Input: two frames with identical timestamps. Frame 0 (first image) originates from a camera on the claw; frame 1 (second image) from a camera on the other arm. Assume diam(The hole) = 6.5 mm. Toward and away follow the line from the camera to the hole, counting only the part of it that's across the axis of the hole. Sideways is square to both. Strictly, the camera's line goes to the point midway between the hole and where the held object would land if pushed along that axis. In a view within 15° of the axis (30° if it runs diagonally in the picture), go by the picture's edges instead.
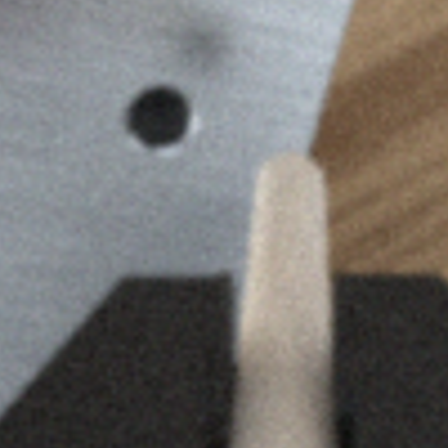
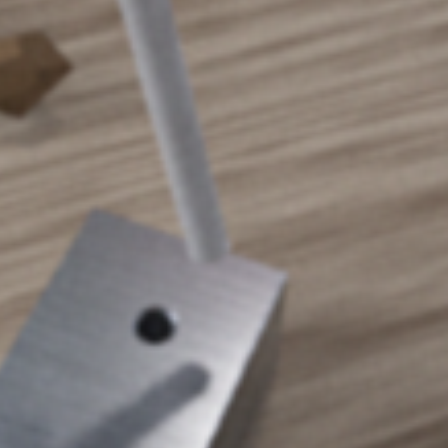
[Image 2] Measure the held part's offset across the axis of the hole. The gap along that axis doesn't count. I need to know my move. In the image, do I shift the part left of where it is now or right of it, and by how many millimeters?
Left of it, 8.7 mm
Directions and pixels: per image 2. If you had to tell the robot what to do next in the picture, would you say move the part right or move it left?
I'd say move it left.
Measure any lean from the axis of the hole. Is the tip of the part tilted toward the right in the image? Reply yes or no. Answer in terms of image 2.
yes
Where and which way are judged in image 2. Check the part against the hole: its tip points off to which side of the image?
Right
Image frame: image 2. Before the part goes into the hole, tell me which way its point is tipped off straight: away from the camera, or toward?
Toward
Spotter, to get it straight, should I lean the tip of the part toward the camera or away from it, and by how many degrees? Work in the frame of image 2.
Away from the camera, 11°
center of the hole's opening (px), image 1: (160, 120)
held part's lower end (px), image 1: (290, 184)
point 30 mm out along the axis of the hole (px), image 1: (212, 232)
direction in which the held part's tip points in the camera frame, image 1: [-0.07, -0.23, 0.97]
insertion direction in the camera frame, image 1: [-0.28, -0.37, 0.89]
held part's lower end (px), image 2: (209, 249)
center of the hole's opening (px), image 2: (155, 325)
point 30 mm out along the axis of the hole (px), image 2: (148, 212)
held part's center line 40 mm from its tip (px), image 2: (150, 21)
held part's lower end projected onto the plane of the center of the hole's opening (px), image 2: (208, 327)
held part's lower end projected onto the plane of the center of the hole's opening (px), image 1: (246, 108)
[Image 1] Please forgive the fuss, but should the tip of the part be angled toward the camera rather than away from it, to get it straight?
Yes
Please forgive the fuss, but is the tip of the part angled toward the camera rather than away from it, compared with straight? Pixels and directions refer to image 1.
No
